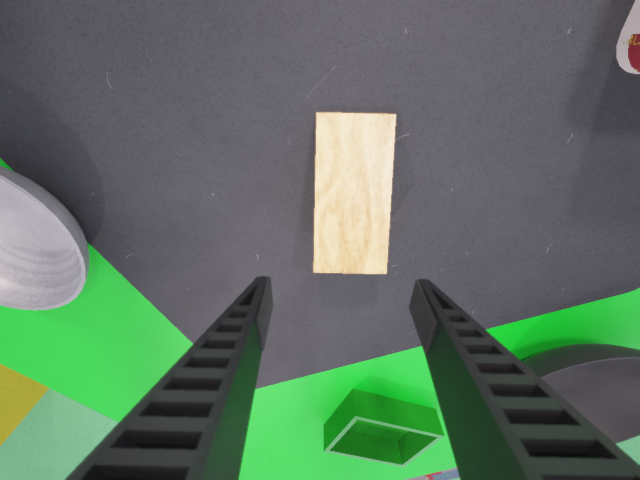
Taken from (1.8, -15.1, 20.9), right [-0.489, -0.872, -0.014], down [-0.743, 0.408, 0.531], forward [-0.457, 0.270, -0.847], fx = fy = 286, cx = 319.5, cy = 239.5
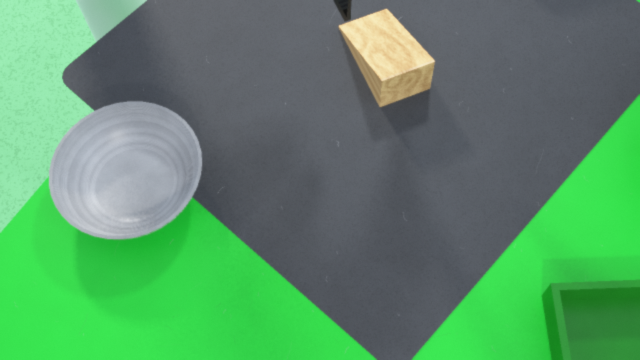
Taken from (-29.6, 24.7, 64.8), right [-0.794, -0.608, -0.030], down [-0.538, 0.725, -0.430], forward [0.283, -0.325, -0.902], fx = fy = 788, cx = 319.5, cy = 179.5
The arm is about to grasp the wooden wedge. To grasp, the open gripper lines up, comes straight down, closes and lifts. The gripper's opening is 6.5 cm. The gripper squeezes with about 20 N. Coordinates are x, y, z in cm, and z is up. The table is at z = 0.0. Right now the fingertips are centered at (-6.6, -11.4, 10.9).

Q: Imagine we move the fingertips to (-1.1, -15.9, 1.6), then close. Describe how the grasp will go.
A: The fingers miss it, and close on air.

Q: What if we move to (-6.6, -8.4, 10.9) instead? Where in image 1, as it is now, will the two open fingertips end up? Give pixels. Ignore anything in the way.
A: (222, 312) and (354, 315)

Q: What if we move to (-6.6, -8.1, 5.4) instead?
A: (244, 251) and (342, 253)

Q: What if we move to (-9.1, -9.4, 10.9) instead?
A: (268, 335) and (392, 338)
